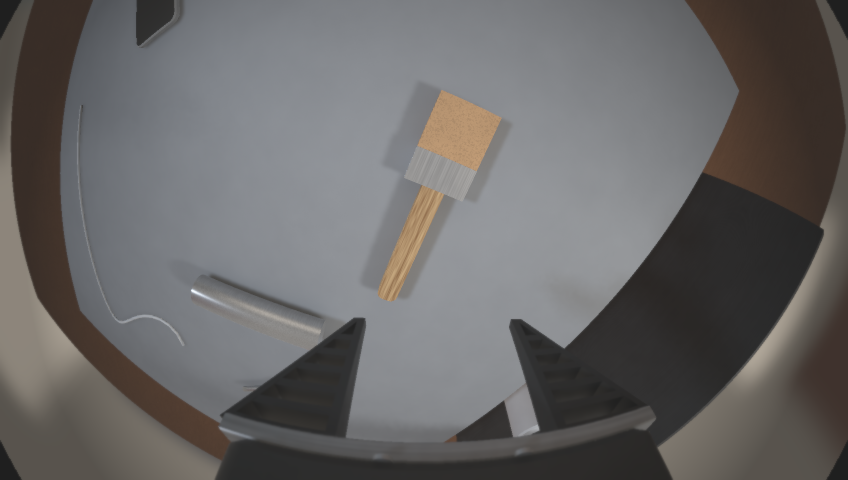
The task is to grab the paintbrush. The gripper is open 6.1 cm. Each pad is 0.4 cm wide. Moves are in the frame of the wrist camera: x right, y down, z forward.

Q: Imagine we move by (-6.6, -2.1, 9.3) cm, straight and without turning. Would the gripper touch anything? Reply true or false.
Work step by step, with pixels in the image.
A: Path of the gripper's tip: (439, 324) to (343, 259)
Height above the table: 13.5 cm to 4.0 cm
Nothing is in the way.
Answer: false
